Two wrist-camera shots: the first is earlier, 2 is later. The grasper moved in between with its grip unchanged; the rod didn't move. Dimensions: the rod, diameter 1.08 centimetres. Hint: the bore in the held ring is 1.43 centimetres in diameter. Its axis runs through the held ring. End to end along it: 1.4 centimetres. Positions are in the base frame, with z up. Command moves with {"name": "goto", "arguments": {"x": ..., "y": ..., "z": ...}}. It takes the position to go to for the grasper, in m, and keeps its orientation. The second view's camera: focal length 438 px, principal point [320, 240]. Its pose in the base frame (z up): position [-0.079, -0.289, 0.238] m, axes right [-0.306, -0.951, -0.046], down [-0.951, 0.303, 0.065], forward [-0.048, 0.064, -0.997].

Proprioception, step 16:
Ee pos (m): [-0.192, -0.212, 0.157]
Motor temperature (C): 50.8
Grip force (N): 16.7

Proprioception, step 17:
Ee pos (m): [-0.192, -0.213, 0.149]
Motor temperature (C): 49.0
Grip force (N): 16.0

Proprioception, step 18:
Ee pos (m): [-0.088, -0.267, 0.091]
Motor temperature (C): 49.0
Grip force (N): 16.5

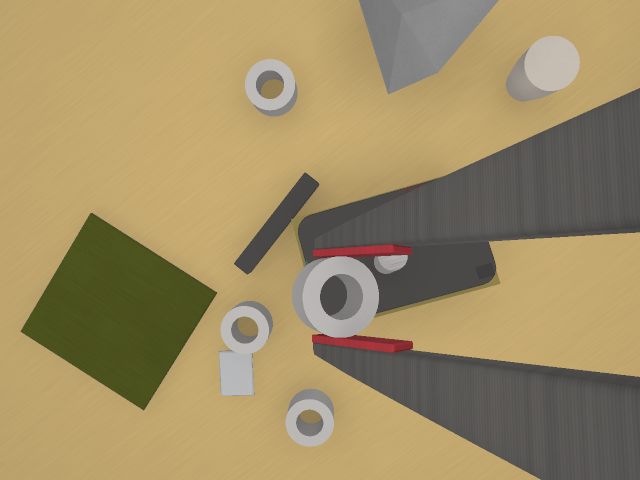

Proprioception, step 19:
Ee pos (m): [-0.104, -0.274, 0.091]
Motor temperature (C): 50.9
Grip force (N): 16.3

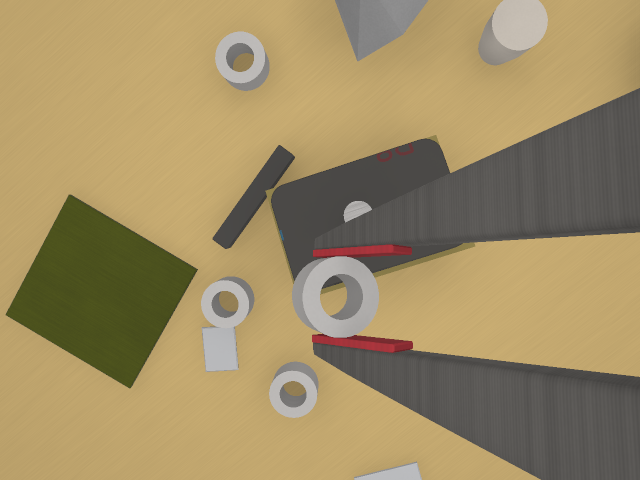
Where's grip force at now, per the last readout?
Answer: 16.3 N
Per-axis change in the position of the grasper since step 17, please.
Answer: [0.088, -0.061, -0.058]
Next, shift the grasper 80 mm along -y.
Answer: {"name": "goto", "arguments": {"x": -0.104, "y": -0.354, "z": 0.091}}
